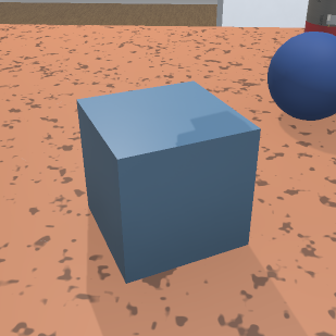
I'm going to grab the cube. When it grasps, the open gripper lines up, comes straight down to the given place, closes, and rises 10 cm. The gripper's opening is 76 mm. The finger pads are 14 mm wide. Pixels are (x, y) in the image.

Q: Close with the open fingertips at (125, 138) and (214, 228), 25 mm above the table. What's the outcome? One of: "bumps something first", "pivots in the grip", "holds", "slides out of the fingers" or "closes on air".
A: holds
